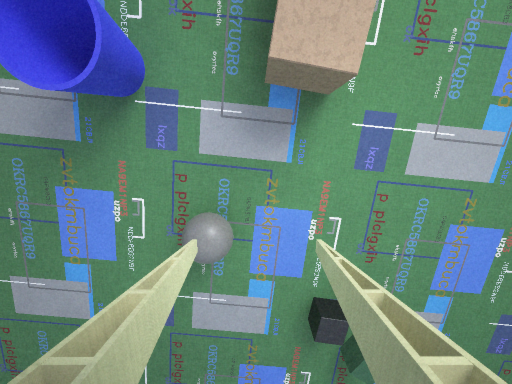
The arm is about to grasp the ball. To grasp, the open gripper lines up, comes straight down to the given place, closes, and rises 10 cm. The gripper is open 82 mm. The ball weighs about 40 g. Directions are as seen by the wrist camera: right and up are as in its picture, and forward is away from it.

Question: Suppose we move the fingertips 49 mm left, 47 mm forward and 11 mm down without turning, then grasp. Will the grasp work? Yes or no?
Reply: No

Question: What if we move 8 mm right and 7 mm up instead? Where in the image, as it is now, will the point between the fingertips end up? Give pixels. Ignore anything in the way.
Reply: [268, 235]

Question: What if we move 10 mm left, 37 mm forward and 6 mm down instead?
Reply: [244, 242]
